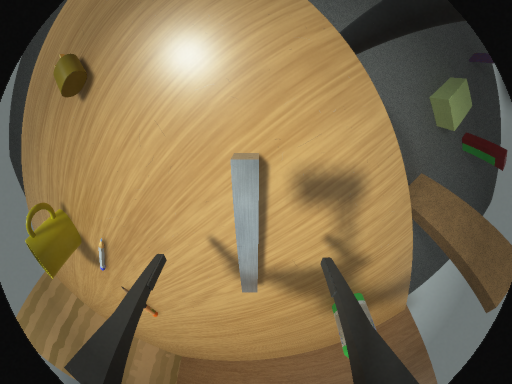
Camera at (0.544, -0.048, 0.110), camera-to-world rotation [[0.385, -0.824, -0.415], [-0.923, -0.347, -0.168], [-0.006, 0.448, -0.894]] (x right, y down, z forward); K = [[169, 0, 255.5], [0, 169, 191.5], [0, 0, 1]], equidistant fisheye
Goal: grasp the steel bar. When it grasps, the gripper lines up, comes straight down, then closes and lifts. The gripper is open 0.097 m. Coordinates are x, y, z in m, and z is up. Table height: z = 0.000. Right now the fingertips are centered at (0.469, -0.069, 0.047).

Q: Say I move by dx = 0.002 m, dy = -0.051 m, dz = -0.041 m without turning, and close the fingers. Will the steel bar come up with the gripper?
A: No
